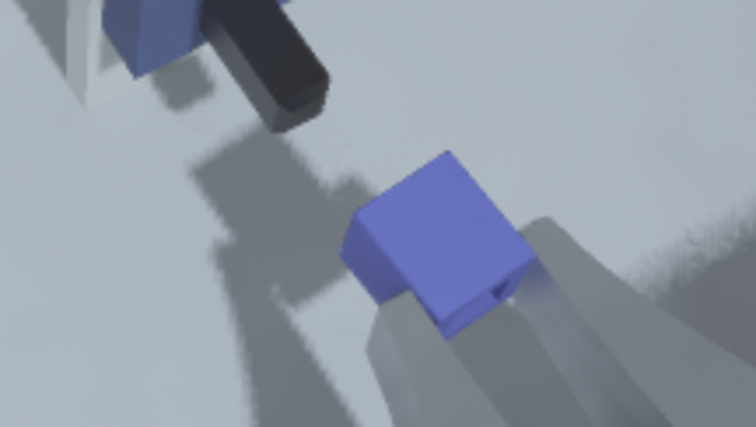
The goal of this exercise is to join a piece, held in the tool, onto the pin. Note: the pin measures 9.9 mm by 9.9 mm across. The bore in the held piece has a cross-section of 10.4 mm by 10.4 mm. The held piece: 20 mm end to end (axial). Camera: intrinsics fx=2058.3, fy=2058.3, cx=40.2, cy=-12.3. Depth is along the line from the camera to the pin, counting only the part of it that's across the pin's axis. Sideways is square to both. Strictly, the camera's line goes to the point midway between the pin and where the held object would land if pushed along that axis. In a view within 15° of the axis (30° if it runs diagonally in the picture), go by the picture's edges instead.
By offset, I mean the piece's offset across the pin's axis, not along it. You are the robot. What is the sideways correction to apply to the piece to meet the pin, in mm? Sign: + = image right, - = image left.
-2.8 mm
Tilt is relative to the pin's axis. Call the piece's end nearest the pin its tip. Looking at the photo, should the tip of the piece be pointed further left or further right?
It should be pointed further right.
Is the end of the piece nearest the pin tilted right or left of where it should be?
left
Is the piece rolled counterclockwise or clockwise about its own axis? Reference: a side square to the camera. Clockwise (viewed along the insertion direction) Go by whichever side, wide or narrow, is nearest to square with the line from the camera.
Clockwise
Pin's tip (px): [307, 113]
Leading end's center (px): [392, 202]
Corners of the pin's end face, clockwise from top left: [291, 113], [327, 94], [322, 114], [287, 132]
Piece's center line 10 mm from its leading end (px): [434, 255]
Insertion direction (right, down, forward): [-0.49, -0.75, 0.44]
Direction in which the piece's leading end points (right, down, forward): [-0.56, -0.73, 0.39]
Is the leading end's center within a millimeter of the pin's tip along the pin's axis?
No
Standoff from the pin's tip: 21.1 mm
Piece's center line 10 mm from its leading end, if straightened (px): [430, 256]
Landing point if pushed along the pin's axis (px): [314, 93]
